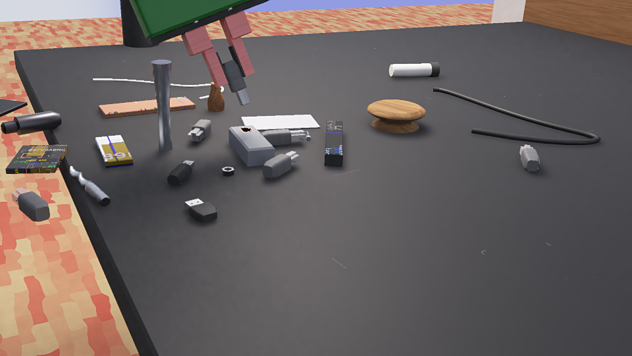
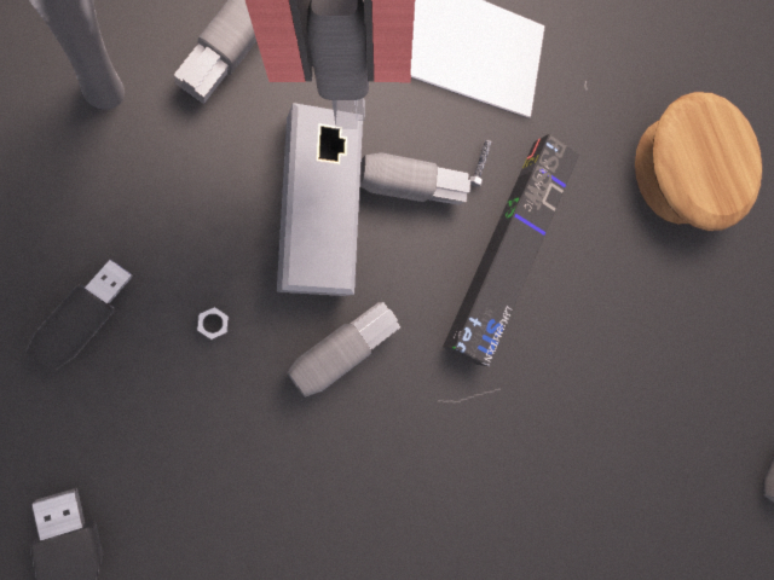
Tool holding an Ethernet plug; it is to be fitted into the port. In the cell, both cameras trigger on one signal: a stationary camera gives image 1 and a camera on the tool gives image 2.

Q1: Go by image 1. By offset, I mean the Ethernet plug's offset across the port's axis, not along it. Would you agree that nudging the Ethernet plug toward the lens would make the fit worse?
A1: No

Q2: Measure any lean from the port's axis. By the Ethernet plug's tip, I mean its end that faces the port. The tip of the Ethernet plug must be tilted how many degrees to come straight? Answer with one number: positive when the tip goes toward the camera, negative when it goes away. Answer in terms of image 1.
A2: -9.8°

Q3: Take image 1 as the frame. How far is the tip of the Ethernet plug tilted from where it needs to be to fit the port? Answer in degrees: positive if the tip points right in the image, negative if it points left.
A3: +22.1°

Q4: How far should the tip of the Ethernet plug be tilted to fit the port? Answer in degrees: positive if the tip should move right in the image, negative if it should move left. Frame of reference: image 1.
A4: -22.1°

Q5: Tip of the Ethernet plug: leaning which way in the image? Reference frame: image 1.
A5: Right
